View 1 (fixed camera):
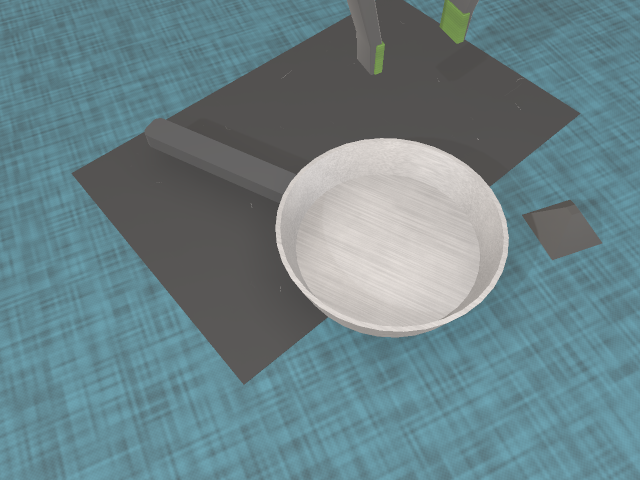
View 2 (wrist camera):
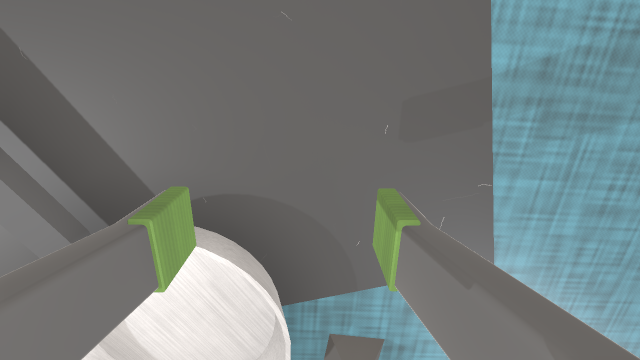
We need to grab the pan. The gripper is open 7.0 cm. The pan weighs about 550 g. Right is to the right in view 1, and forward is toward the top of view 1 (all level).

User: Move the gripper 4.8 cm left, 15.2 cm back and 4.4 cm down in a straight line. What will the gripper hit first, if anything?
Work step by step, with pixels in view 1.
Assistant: Path of the gripper's tip: (411, 48) to (356, 238)
Height above the table: 7.4 cm to 3.0 cm
Nothing is in the way.
Answer: Nothing
